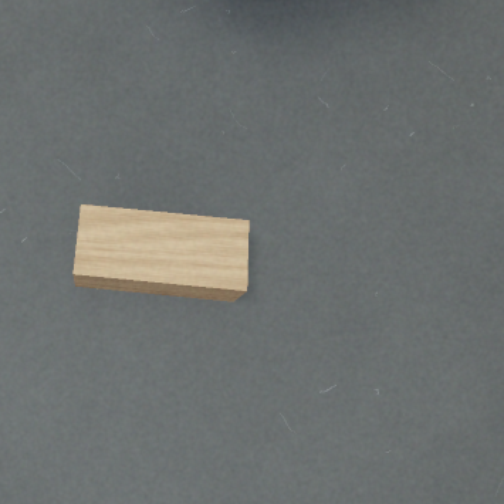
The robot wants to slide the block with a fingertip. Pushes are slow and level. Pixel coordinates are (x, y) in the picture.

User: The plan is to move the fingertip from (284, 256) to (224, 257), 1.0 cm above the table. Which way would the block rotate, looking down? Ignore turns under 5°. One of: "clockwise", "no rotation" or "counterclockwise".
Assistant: no rotation
